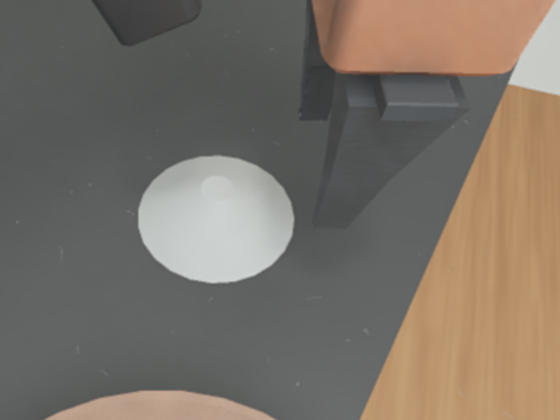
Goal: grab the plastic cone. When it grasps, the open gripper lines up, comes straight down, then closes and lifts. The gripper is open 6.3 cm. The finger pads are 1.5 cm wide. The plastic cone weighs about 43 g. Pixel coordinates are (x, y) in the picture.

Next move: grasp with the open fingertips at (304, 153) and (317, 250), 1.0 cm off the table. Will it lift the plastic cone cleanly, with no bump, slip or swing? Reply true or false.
false
